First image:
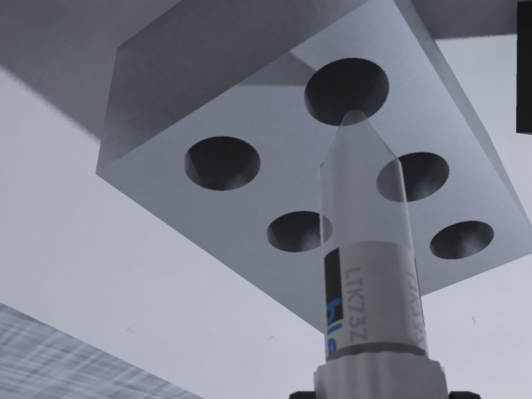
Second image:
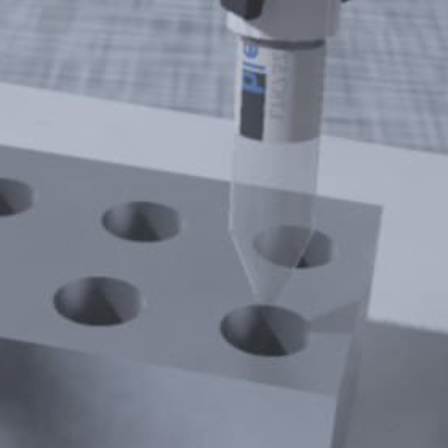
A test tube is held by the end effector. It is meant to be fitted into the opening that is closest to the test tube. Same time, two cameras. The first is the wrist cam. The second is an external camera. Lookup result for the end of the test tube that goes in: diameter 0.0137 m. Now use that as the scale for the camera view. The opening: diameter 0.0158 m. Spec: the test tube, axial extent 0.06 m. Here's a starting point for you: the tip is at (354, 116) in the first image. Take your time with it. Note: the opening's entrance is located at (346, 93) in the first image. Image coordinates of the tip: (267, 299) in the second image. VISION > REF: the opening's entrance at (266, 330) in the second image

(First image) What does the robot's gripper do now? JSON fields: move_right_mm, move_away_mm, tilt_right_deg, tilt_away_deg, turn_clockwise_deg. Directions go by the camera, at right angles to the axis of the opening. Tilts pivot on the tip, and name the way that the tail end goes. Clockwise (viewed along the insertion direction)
{"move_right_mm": -0.3, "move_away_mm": -0.3, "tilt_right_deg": 7, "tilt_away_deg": -6, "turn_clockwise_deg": 0}

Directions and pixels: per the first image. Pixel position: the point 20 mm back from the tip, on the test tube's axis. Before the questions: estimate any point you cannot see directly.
(363, 211)

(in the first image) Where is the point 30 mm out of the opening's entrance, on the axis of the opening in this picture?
(378, 219)

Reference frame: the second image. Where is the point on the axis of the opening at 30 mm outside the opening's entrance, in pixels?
(282, 172)

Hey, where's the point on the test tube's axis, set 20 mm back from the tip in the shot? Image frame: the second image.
(273, 185)

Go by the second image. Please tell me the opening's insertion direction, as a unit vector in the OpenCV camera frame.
[-0.08, 0.86, 0.50]

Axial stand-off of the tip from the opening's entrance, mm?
6 mm

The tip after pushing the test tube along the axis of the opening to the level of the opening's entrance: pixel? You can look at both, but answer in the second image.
(264, 330)

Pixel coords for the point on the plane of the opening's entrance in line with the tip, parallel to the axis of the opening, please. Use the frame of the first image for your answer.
(348, 94)
